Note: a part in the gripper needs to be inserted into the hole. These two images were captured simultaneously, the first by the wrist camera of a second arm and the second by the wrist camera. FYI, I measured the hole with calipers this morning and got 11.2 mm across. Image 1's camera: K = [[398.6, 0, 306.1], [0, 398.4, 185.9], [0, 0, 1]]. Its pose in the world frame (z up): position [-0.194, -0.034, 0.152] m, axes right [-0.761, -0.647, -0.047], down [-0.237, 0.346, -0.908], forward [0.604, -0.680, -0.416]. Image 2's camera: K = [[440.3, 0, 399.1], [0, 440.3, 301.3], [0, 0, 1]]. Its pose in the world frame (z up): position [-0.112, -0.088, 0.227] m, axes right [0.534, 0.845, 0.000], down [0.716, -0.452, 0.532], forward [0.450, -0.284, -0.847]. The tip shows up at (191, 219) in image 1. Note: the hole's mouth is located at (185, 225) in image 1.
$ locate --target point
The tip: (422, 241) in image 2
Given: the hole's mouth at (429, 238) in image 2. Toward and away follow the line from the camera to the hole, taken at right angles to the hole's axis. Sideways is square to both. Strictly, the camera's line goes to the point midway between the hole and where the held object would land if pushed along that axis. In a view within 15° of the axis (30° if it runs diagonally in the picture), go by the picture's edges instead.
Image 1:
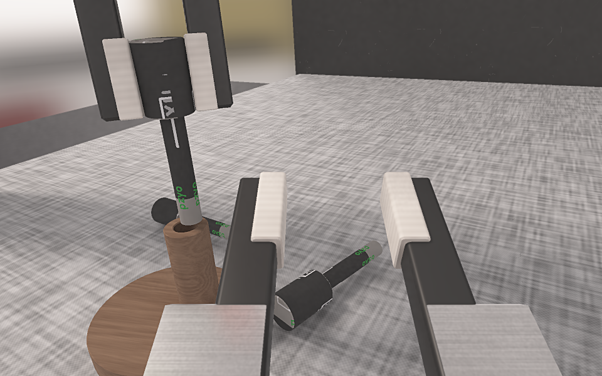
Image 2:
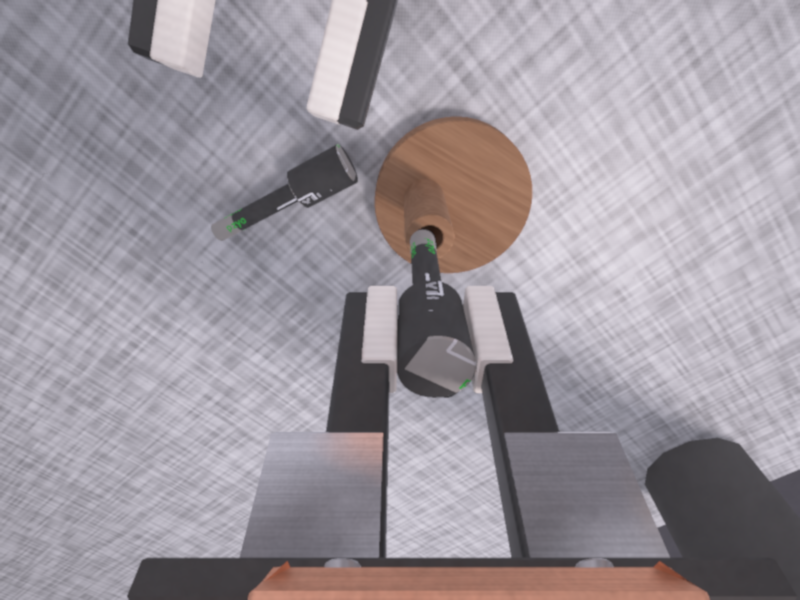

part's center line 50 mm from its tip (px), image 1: (171, 115)
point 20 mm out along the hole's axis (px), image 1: (177, 187)
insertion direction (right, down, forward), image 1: [0.05, 0.91, 0.42]
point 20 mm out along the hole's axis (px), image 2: (432, 260)
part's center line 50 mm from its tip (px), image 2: (429, 306)
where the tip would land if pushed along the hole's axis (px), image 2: (422, 238)
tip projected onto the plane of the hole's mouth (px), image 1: (192, 224)
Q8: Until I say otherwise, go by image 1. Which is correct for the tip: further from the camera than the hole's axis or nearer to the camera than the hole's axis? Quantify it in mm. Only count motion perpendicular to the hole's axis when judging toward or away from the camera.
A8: further, 0.1 mm
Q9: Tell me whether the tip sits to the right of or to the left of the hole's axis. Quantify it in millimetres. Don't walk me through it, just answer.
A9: right, 3.1 mm
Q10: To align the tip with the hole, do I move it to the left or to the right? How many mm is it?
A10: left, 3.1 mm
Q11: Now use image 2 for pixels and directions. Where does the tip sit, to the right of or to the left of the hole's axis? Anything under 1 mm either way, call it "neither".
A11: left
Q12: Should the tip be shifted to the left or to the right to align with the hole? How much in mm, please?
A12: right, 3.1 mm
